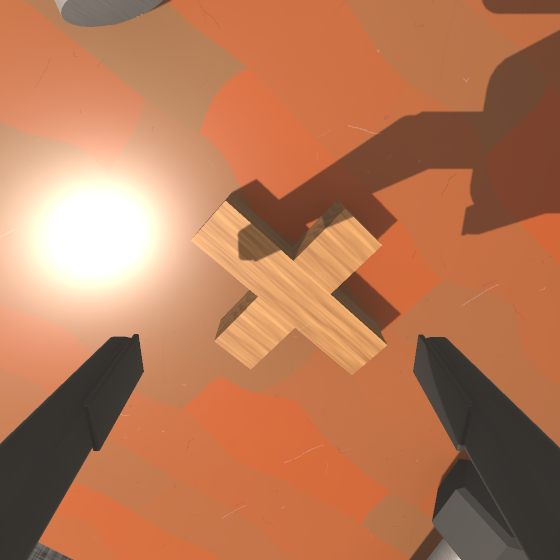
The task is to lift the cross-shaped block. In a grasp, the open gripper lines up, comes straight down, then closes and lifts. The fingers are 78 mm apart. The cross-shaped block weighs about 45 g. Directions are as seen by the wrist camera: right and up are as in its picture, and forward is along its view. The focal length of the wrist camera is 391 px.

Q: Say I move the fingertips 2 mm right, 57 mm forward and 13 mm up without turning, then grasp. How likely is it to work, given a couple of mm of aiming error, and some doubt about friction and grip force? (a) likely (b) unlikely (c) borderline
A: c

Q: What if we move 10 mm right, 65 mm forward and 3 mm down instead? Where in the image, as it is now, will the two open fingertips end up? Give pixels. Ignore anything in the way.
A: (214, 331) and (387, 331)

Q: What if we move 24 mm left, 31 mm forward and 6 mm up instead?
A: (106, 320) and (320, 320)
